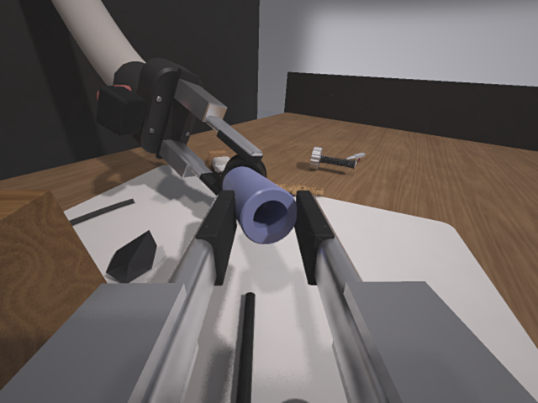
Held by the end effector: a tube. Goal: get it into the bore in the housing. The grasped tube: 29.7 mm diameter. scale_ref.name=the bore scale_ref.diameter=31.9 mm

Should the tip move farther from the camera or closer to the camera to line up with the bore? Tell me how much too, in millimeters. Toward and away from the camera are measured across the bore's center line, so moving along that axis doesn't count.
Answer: Farther, 7.0 mm
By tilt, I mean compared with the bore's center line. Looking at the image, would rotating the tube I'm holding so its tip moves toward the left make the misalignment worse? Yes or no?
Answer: Yes
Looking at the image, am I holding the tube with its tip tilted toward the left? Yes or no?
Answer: Yes
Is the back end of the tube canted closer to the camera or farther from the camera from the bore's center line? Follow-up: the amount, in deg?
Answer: Closer, 11.1°
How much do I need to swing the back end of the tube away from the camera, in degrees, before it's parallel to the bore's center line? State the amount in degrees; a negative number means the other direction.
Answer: 11.1
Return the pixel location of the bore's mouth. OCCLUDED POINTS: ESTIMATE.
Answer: x=242, y=183
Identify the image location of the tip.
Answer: x=242, y=186
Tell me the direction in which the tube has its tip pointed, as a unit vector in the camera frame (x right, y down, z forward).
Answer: [-0.33, -0.30, 0.89]
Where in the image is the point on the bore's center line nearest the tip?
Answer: x=239, y=193
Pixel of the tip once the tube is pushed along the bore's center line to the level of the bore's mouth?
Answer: x=245, y=176
